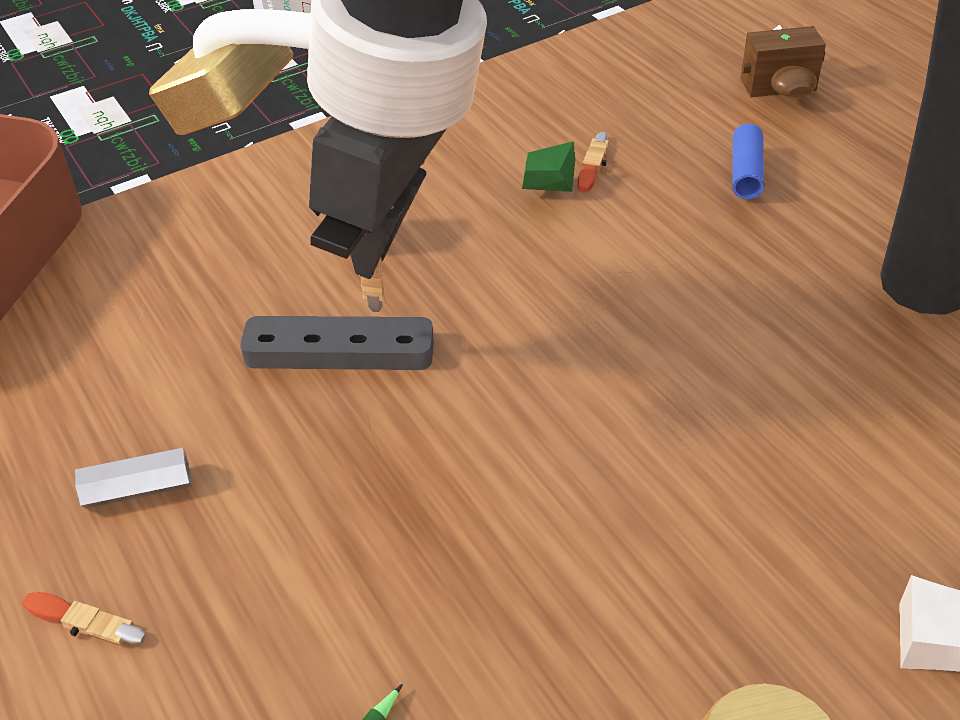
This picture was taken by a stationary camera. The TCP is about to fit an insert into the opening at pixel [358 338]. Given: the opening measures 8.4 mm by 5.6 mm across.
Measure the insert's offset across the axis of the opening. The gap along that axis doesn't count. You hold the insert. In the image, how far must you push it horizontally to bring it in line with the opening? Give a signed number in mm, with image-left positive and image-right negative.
+10.5 mm
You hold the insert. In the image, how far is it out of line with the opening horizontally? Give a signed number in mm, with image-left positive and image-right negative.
-10.5 mm
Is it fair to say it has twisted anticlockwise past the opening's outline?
No
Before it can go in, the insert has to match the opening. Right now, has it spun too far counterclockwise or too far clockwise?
clockwise
